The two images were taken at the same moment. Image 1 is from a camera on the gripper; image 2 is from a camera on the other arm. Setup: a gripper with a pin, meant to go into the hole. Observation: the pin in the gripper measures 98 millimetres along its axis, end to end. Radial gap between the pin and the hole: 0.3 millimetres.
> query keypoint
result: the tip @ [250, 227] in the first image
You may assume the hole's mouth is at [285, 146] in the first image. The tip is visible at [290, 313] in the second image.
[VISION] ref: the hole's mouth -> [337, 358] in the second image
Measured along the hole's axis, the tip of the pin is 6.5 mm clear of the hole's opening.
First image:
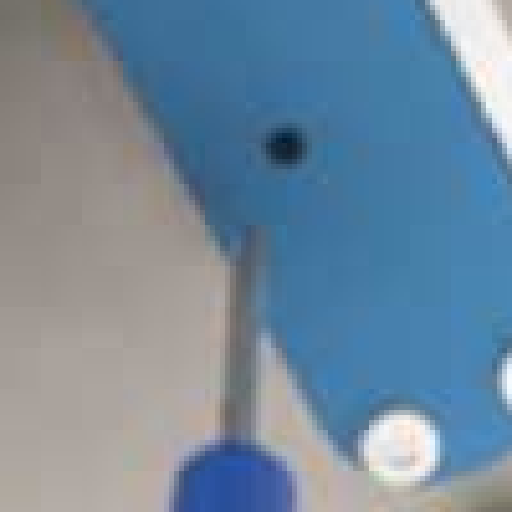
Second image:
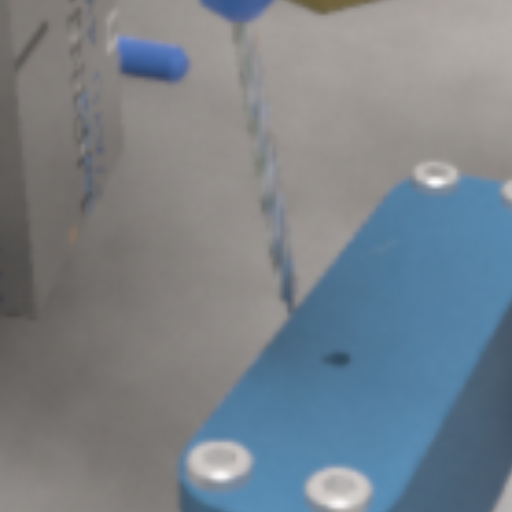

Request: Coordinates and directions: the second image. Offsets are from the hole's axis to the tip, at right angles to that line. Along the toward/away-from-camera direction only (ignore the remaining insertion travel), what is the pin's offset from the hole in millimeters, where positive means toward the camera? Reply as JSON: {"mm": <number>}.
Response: {"mm": 1.4}
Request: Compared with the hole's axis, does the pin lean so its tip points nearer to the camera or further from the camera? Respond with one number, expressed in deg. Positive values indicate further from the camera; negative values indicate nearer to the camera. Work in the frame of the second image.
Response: 7.6
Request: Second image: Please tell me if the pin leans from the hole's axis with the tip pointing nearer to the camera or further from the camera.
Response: further
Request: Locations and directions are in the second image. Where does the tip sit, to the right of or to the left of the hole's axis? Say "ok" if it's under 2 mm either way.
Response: left
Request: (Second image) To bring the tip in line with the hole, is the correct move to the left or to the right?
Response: right
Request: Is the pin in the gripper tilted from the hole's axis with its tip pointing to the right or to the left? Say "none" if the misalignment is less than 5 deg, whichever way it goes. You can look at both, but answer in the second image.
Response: right
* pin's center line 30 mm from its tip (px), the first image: [238, 425]
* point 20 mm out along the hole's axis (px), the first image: [281, 206]
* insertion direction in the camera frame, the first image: [0.00, -0.26, 0.96]
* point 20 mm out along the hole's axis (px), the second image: [343, 199]
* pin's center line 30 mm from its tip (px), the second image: [252, 72]
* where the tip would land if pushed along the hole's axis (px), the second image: [289, 362]
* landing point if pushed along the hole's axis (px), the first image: [253, 207]
